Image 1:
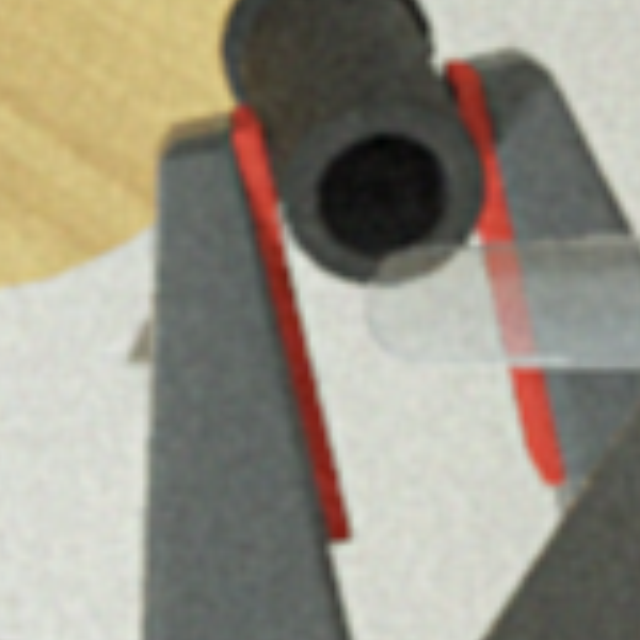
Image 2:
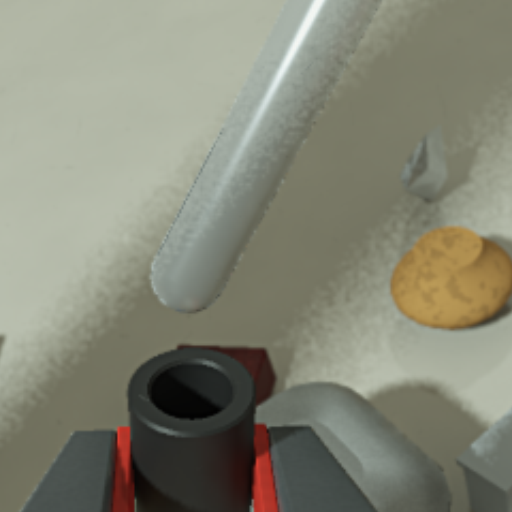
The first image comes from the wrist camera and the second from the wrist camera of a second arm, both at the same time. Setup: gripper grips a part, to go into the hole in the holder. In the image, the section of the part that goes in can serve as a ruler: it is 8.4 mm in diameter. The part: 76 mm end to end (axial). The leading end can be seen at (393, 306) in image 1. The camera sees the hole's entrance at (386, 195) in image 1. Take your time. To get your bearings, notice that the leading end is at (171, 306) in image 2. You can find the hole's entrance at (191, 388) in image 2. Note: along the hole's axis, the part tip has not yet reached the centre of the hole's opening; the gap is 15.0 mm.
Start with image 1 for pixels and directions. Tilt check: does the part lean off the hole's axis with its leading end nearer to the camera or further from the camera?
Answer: Further

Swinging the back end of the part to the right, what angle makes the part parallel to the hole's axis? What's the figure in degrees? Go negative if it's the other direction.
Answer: -30

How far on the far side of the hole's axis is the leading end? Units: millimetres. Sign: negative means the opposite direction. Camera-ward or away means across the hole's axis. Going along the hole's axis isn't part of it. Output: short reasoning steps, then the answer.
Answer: Image 1: leading end at (393, 306), hole at (386, 195)
Image 2: leading end at (171, 306), hole at (191, 388)
Let g be the gap along the axis, d the offset away from image 1's camera, and s the offset to the right in image 1
s ≈ -2.4 mm
In image 1 it looks 7.7 mm out along the axis: 0.39 g + 0.92 d + 0.01 s = 7.7
In image 2 it looks 9.2 mm out along the axis: 0.73 g - 0.68 d + 0.1 s = 9.2
Solving: g = 14.9 mm, d = 2.1 mm
=> 2.1
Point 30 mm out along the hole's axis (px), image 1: (450, 355)
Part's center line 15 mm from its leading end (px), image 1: (510, 303)
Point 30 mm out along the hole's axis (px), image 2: (188, 178)
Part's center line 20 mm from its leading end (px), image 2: (256, 146)
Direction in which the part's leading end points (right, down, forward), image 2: [-0.44, 0.81, 0.38]
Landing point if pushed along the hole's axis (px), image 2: (174, 402)
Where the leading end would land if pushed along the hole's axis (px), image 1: (365, 229)

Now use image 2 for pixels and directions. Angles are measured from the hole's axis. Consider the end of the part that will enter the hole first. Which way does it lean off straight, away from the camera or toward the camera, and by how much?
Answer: Toward the camera, 17°
